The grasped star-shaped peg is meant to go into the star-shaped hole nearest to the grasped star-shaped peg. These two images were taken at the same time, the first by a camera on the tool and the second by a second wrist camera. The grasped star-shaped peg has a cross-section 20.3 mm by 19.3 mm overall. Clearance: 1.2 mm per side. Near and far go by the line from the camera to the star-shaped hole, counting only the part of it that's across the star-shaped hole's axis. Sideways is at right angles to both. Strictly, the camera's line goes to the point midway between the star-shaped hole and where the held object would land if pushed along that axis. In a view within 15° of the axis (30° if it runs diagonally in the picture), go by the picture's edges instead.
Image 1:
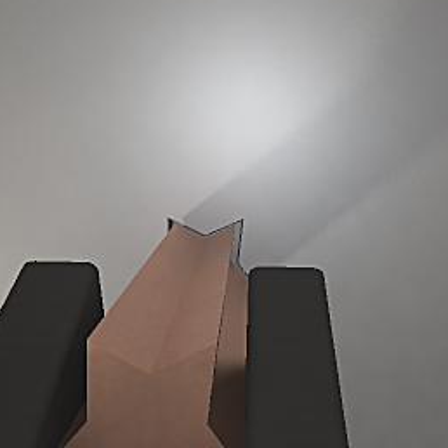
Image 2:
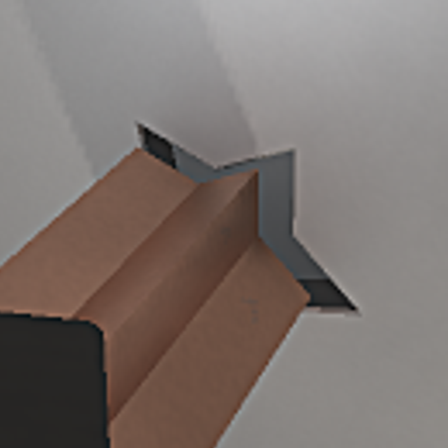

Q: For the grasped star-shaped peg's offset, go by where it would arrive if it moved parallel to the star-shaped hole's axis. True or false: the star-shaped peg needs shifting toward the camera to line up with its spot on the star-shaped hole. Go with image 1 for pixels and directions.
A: False

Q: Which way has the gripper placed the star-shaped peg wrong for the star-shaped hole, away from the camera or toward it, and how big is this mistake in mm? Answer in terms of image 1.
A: Toward the camera, 1.3 mm.
